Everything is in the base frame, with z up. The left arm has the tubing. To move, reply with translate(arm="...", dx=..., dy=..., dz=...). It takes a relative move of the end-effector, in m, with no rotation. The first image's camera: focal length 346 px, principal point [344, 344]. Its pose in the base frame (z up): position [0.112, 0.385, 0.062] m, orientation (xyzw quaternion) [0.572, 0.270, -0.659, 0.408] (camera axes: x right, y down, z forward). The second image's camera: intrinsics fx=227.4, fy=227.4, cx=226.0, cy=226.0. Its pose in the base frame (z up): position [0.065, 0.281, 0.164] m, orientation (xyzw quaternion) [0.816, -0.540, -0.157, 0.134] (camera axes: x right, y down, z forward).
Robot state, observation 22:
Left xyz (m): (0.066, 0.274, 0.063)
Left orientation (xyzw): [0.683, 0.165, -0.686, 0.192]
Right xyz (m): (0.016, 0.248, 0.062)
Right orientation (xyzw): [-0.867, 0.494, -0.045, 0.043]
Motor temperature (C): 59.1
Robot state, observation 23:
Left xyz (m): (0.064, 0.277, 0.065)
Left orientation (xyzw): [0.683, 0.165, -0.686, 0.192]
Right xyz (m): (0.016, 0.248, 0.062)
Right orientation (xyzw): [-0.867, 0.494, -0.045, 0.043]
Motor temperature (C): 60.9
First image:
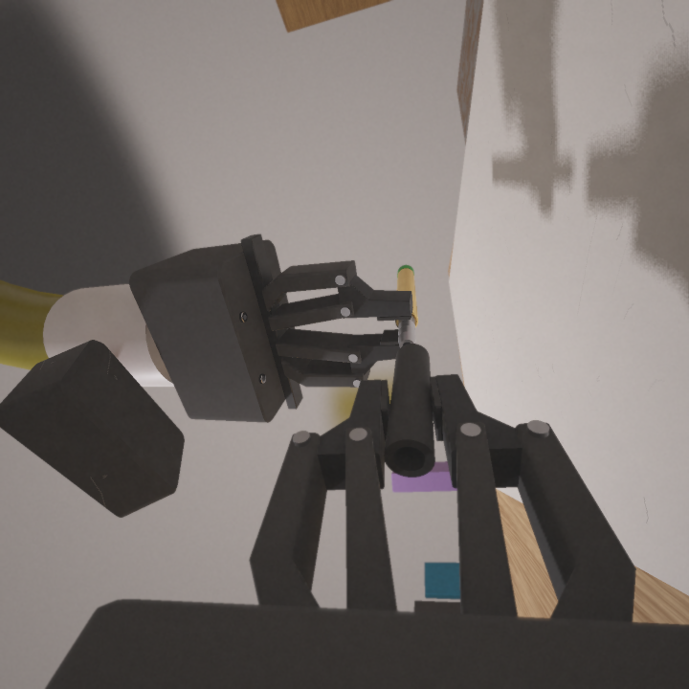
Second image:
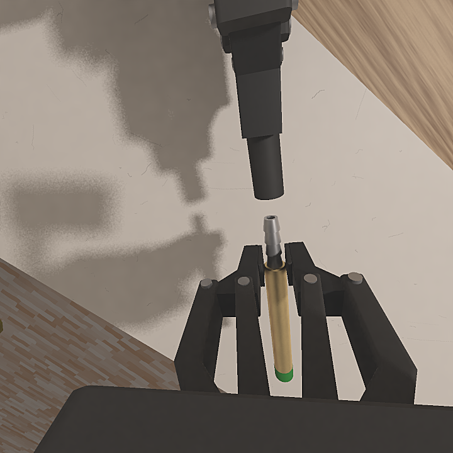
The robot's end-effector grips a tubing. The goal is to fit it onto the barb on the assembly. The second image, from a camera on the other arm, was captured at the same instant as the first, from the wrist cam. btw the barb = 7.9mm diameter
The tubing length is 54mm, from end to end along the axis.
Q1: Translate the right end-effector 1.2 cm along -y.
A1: translate(arm="right", dx=0.000, dy=-0.012, dz=0.000)
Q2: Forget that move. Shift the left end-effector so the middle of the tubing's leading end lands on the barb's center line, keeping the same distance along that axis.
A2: translate(arm="left", dx=0.000, dy=0.000, dz=0.002)
